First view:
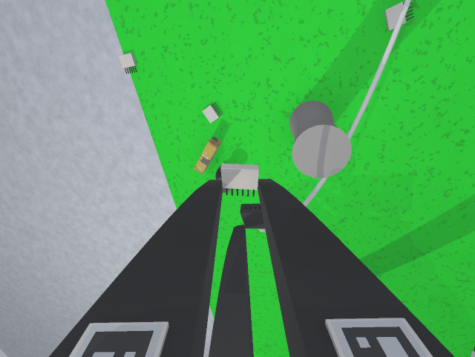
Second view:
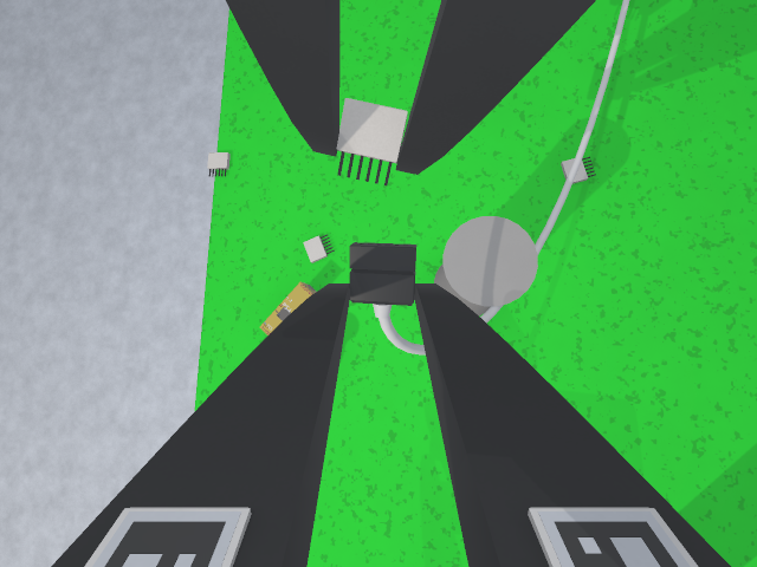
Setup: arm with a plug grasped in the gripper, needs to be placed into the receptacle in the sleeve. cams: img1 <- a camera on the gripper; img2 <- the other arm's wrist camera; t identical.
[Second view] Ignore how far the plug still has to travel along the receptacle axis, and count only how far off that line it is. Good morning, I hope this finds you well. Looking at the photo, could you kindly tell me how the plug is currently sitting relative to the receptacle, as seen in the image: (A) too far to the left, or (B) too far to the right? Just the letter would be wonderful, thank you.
A
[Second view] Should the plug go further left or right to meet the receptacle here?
right
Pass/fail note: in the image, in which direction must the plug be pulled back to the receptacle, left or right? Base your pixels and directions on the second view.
Right
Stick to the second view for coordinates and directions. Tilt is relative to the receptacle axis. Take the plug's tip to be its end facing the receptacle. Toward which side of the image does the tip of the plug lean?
Left
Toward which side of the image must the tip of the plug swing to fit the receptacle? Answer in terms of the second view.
Right
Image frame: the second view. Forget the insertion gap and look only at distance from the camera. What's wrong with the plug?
Too close to the camera.
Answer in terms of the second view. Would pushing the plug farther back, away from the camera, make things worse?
No
